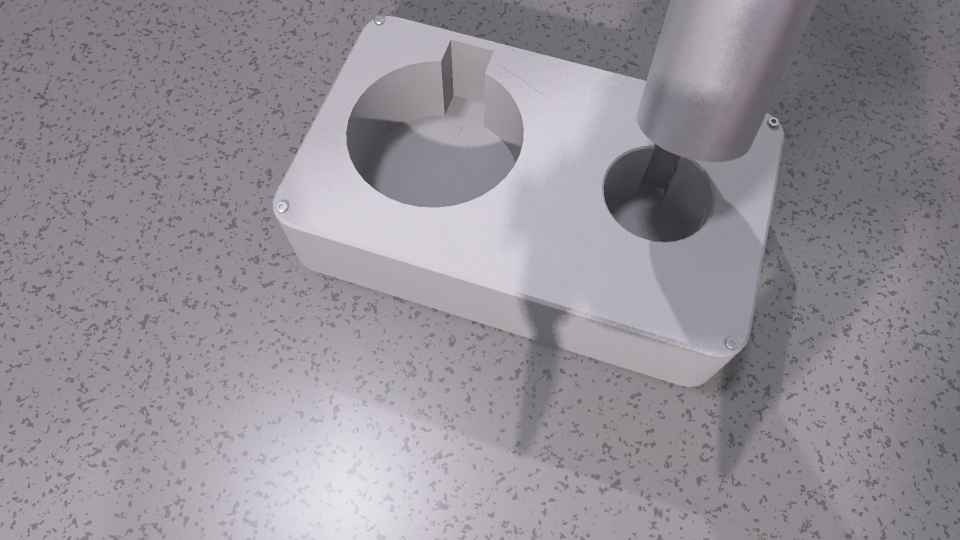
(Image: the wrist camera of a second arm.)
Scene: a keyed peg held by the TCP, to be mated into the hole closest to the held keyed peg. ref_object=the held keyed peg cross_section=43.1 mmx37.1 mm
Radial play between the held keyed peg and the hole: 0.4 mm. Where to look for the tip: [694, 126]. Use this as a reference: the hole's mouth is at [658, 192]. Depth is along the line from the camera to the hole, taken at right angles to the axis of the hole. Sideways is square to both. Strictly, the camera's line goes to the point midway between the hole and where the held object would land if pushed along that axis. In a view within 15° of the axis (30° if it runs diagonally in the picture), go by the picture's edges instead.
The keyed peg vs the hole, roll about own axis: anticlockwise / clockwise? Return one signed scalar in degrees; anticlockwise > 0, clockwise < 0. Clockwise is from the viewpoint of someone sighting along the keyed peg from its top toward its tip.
13
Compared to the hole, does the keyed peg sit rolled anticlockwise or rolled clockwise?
anticlockwise
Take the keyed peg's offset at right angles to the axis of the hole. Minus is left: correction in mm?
-2 mm
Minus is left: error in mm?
2 mm
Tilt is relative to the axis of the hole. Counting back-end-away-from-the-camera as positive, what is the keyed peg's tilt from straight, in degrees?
20 degrees
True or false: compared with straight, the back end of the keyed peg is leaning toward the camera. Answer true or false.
false
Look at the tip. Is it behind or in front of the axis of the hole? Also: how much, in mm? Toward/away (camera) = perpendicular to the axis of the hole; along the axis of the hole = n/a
behind, 11 mm
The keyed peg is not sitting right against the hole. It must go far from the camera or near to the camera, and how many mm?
Near to the camera, by 11 mm.
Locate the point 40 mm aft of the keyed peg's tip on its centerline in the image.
[739, 5]
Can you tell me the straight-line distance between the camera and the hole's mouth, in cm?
24.9 cm
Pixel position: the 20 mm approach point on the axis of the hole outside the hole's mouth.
[673, 160]
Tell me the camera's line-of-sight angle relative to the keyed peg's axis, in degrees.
60°
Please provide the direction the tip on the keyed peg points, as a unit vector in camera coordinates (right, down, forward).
[-0.09, 0.69, 0.71]
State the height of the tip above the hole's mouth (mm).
26 mm
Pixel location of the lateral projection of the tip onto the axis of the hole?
[678, 149]
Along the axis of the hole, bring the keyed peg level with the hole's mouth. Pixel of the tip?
[673, 171]
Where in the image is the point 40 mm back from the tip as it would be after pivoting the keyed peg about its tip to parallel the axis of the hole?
[736, 35]
